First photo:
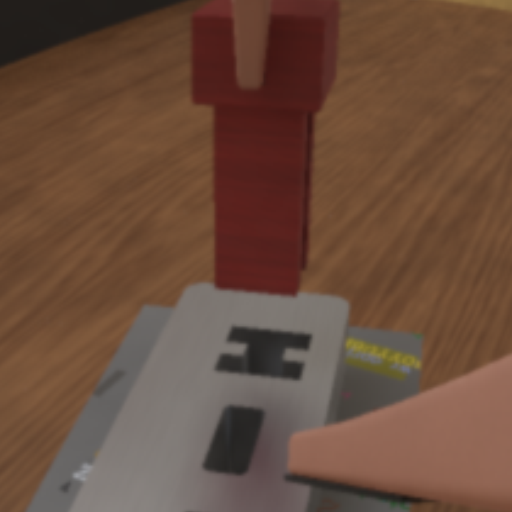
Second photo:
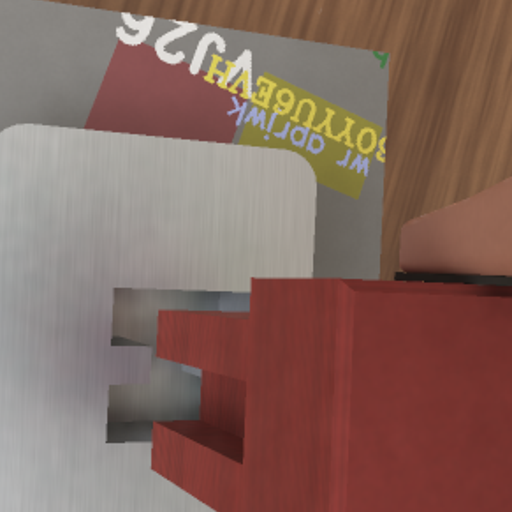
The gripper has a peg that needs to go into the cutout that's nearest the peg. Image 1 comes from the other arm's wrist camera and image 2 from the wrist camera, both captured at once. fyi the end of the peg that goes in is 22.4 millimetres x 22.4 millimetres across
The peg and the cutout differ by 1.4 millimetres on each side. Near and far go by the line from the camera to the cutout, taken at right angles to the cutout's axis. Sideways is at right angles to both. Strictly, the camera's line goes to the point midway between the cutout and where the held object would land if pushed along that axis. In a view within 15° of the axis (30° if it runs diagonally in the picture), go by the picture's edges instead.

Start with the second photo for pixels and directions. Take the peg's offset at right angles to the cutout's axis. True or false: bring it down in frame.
False
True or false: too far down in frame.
True
